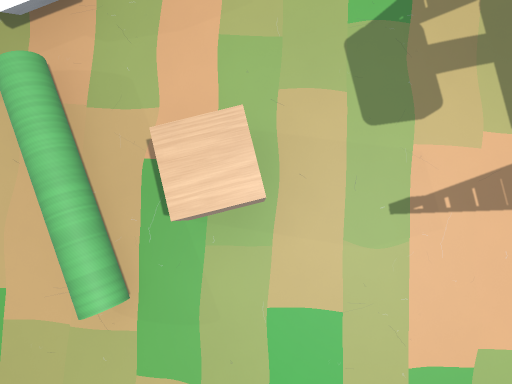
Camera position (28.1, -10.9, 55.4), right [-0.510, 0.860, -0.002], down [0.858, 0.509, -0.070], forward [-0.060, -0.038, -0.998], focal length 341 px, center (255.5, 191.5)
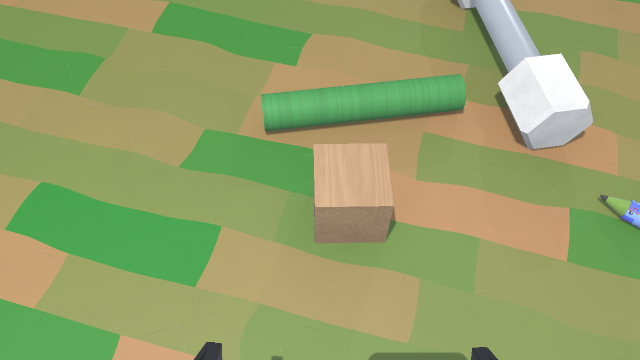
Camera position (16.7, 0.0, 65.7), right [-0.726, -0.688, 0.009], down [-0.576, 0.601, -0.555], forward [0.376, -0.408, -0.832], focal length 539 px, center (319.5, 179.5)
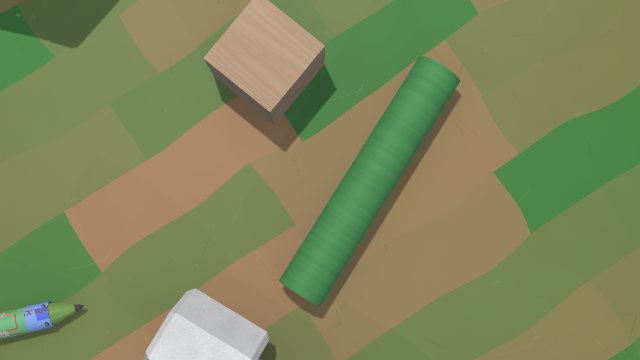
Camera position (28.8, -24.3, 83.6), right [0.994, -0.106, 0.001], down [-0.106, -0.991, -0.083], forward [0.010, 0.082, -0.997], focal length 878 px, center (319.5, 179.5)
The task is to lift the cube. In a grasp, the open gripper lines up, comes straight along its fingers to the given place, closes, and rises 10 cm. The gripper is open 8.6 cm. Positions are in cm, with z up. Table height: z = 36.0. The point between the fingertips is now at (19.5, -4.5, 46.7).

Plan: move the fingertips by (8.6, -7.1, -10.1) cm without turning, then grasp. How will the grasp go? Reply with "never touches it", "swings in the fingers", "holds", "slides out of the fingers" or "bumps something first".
bumps something first

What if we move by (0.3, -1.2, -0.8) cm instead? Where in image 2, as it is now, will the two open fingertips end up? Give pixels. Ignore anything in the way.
(245, 333) and (477, 337)
